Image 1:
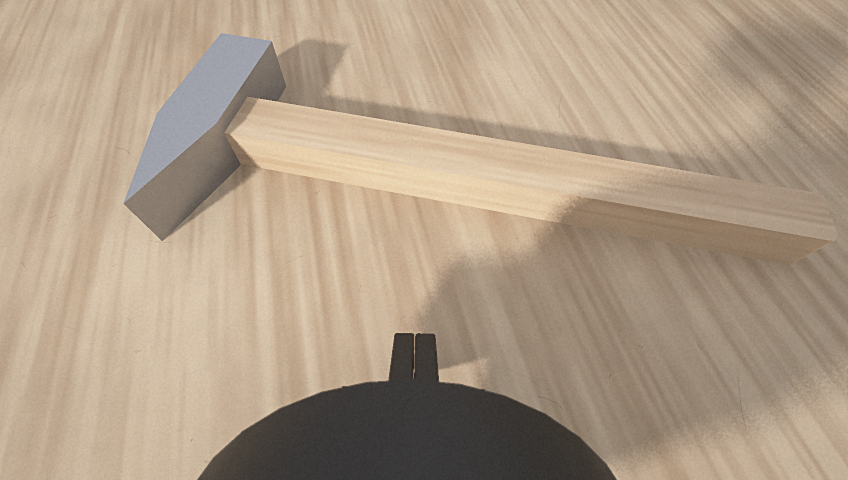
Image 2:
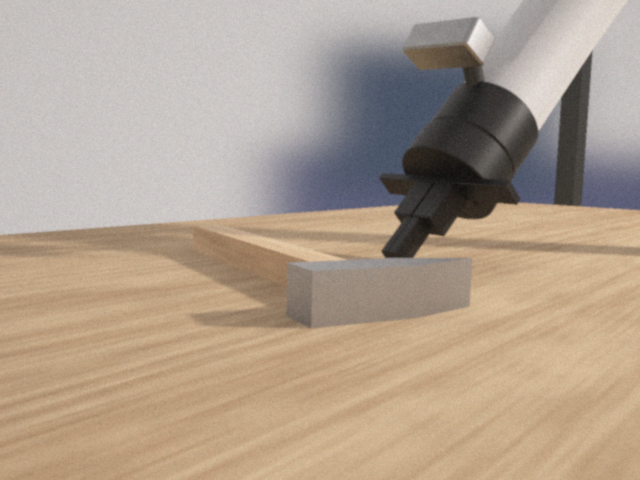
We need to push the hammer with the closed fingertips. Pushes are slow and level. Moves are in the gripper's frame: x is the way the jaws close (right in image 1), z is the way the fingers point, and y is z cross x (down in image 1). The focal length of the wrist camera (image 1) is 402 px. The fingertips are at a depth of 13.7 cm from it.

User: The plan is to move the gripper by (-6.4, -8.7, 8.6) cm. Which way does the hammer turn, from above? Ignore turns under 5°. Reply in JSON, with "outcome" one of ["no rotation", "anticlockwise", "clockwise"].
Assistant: {"outcome": "anticlockwise"}

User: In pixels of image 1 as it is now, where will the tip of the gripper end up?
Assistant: (290, 102)

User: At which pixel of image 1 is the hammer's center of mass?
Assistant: (256, 123)

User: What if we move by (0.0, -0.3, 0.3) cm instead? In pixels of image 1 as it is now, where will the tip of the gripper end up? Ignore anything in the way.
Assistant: (414, 341)

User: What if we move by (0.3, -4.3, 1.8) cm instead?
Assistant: (425, 220)

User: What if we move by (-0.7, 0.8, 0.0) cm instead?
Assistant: (392, 374)
